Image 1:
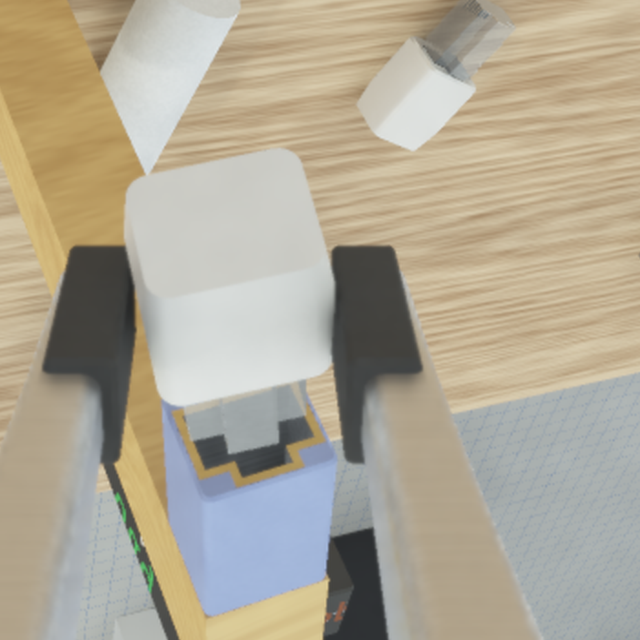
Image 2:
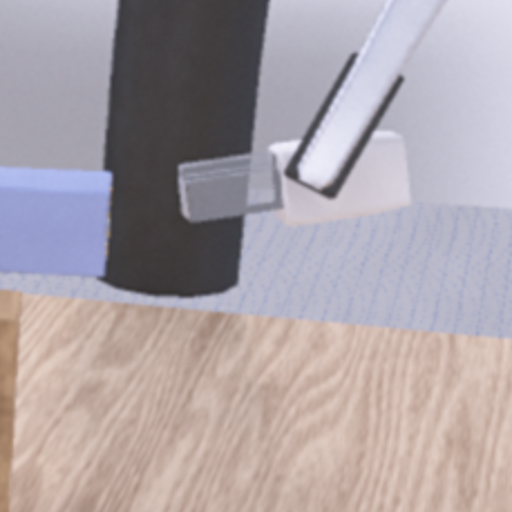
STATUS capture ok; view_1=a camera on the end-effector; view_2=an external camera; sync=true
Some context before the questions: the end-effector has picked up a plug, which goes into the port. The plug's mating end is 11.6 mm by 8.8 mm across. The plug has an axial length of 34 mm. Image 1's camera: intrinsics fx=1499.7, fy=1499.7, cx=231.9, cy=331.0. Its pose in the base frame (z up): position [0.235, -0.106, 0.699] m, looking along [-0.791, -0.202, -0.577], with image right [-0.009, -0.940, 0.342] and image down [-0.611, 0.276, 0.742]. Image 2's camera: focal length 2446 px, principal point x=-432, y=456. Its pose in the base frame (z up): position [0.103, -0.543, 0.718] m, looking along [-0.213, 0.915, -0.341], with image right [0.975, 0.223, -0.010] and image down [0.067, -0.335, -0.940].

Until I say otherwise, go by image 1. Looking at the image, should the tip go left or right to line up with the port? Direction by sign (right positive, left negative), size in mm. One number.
0.7

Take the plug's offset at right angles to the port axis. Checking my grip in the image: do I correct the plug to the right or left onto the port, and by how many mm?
Right, 0.7 mm

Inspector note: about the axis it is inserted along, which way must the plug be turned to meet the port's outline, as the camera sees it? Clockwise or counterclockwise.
counterclockwise

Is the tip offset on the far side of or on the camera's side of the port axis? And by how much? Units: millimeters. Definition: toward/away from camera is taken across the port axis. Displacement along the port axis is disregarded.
camera's side, 4.9 mm

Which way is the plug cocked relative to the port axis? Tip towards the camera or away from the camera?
away
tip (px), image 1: x=241, y=399
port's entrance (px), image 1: x=248, y=426
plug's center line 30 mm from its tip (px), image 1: x=227, y=249
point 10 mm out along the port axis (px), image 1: x=249, y=371
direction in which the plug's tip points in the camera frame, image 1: [0.04, 0.44, 0.90]
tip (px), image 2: x=184, y=199
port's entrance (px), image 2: x=107, y=224
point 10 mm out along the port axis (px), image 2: x=169, y=227
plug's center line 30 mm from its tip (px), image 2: x=371, y=171
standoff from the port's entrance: 12.0 mm
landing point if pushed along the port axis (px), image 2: x=109, y=195
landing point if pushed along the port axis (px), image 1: x=240, y=465

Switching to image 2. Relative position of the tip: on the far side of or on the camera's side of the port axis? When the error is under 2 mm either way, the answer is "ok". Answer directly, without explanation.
ok
